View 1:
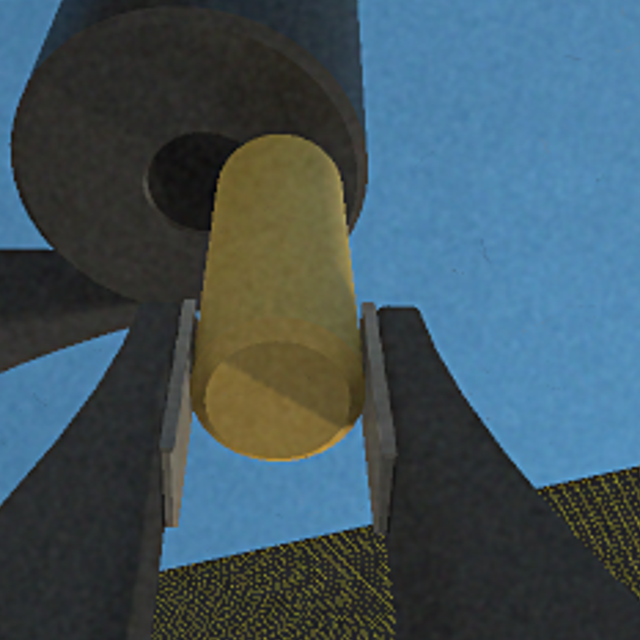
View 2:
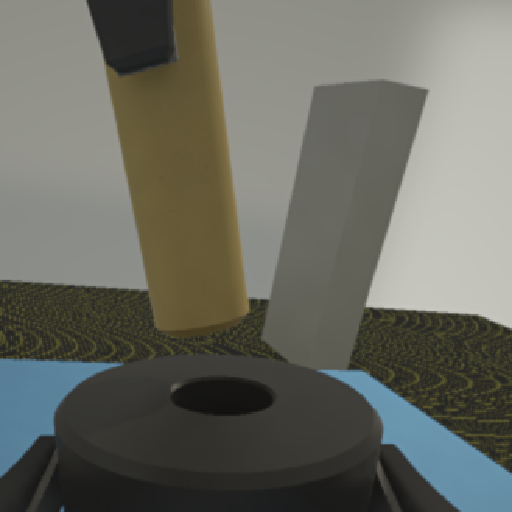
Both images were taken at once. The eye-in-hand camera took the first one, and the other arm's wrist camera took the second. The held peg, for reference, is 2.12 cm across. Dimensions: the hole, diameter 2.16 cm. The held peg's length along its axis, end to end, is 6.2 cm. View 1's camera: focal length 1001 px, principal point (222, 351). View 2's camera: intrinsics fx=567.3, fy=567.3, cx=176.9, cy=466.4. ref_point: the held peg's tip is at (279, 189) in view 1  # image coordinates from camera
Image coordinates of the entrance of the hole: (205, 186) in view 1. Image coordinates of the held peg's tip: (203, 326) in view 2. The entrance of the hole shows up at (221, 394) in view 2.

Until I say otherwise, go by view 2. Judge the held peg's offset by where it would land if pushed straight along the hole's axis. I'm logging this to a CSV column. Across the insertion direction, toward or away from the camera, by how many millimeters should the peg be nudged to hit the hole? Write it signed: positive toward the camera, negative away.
14.7

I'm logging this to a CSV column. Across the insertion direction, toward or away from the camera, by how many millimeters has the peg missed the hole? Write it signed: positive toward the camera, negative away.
-14.7

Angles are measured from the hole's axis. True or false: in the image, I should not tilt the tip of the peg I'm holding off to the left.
False

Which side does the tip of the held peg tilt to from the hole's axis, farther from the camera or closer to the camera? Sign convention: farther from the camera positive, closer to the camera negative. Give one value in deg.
-3

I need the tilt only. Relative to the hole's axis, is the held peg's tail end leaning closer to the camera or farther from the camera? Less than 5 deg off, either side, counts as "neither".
neither
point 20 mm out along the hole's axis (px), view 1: (195, 254)
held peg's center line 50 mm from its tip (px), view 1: (277, 346)
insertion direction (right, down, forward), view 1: [0.07, -0.69, 0.72]
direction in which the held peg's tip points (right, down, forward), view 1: [0.05, -0.54, 0.84]
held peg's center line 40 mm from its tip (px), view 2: (170, 122)
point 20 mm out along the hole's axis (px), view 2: (226, 296)
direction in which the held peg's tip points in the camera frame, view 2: [0.18, 0.89, 0.41]
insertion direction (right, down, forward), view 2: [-0.01, 0.88, 0.47]
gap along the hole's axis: 10.3 mm
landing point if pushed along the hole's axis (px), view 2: (202, 370)
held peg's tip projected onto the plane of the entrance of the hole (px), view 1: (281, 156)

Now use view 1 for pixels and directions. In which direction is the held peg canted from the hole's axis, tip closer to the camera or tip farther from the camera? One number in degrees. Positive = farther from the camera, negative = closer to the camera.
11

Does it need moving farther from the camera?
Yes.
